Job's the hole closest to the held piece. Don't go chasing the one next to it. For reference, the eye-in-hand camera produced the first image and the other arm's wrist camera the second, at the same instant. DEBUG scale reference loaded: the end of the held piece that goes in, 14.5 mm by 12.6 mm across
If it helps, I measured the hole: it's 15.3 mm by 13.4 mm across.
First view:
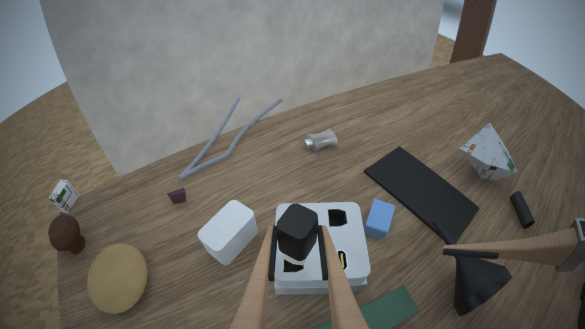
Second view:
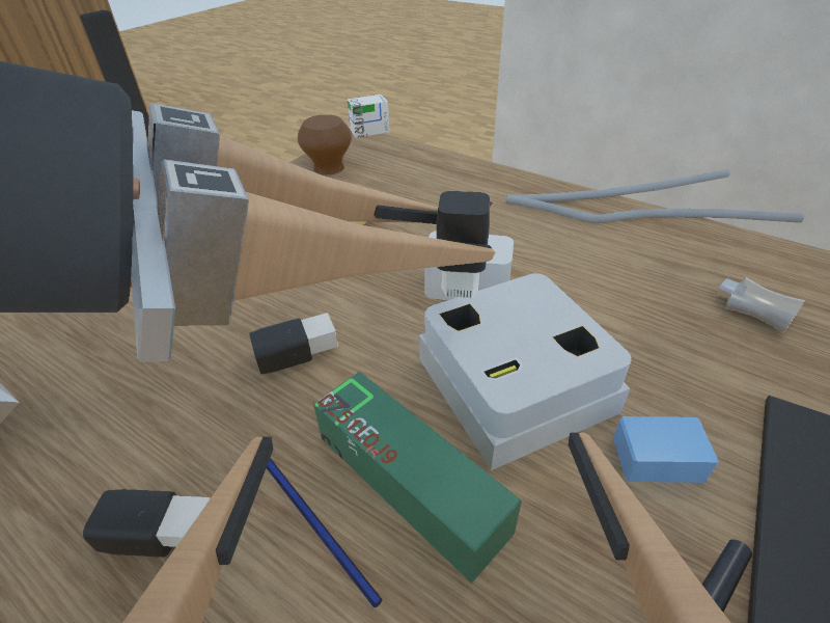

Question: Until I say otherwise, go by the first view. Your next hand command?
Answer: Roll the held piece 32° counterclockwise, as seen from its top. Shift the held piece 3.0 mm left and 3.4 mm farther from the camera. Then slide it straight in.
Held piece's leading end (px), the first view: (297, 254)
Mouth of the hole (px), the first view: (293, 261)
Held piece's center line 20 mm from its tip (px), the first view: (297, 238)
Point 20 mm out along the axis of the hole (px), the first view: (292, 249)
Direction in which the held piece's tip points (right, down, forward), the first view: [0.02, 0.70, 0.71]
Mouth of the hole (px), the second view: (461, 317)
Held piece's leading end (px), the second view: (459, 287)
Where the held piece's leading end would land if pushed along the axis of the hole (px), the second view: (458, 324)
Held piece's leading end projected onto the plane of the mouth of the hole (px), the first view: (298, 266)
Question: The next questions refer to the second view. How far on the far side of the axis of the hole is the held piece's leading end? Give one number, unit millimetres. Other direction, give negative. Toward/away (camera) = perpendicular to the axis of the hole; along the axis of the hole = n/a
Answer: -4.3
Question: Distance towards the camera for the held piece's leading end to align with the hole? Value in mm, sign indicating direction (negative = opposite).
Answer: -4.3
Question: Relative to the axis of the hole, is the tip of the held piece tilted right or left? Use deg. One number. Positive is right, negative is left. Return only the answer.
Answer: 0
